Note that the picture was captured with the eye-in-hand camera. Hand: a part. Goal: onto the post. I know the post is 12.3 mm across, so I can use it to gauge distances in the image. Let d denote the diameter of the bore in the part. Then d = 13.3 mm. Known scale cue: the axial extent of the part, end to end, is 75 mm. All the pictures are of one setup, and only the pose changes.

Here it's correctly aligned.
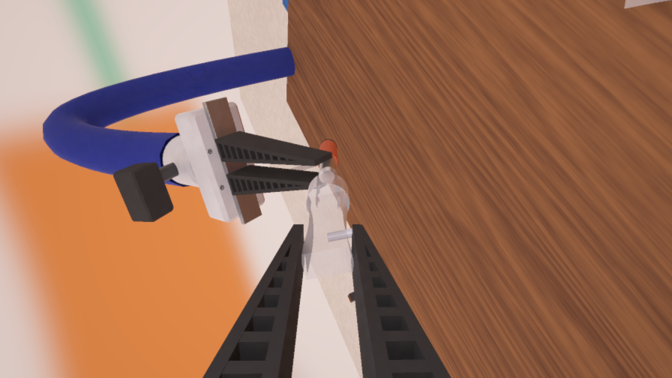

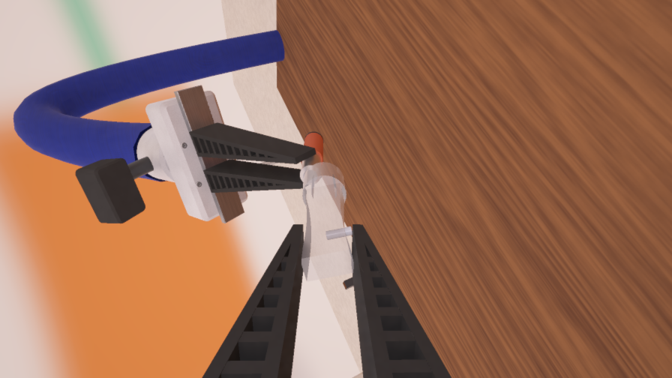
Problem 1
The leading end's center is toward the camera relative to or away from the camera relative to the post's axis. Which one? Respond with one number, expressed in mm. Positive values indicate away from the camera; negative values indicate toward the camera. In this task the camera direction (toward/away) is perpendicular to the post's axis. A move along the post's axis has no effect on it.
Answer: 0

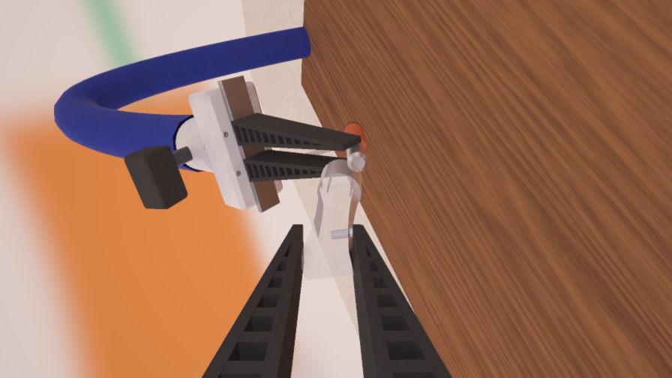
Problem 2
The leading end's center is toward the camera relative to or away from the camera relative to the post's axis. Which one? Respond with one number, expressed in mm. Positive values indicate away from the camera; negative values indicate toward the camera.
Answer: +5

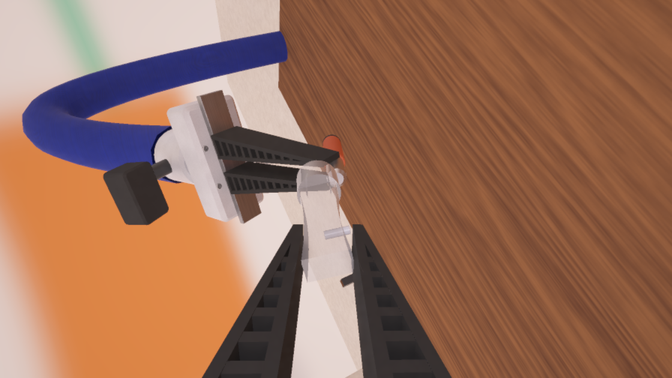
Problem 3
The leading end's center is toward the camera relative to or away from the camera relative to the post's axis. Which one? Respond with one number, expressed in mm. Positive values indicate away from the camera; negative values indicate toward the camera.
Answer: -7

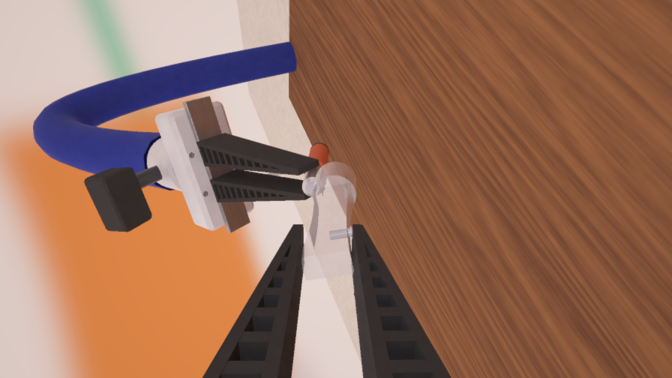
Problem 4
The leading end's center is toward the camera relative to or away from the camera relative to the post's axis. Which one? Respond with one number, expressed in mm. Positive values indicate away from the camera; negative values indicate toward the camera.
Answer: -7

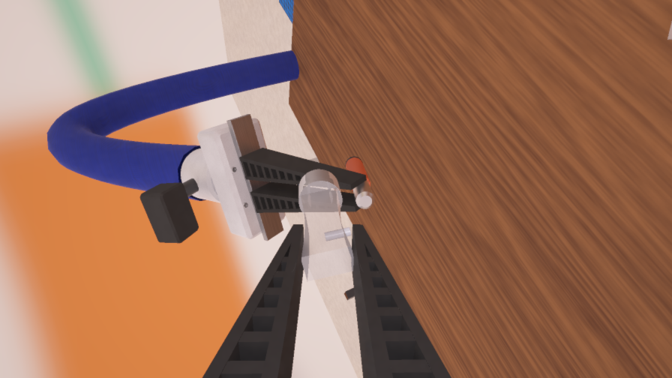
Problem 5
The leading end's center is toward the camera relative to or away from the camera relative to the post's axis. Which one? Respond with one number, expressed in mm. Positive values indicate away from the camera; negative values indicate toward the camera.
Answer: -22

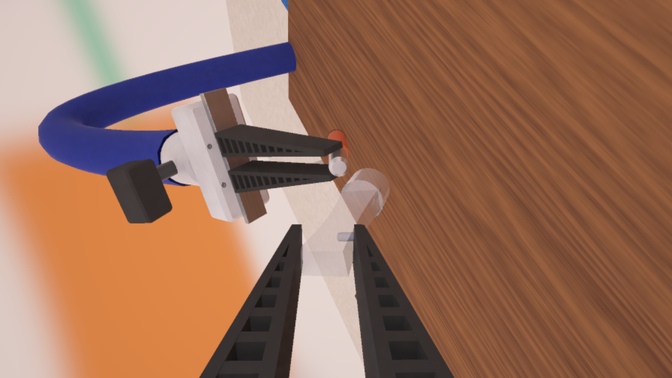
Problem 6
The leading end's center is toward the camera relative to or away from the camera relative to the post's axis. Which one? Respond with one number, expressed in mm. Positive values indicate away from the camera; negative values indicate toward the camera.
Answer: +11
